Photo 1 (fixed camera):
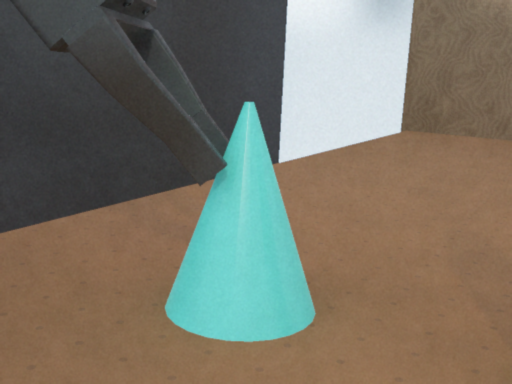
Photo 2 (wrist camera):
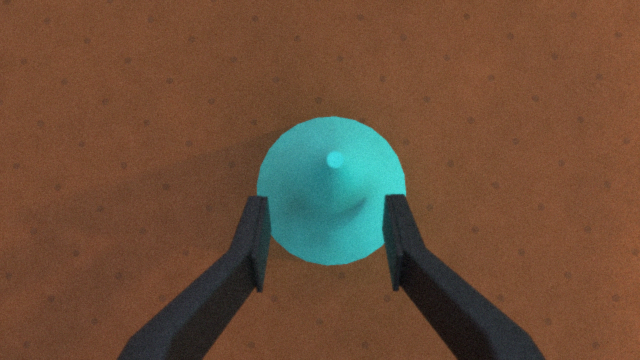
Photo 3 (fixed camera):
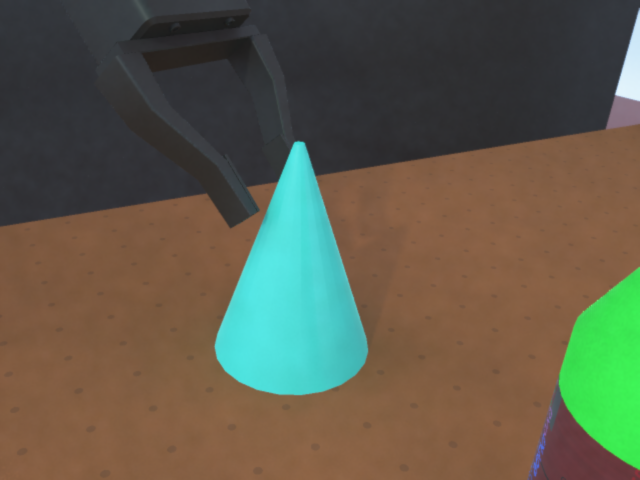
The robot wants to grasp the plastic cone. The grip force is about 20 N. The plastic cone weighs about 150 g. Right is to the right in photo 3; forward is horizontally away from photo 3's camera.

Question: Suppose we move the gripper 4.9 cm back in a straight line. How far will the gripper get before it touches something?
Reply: About 1.2 cm
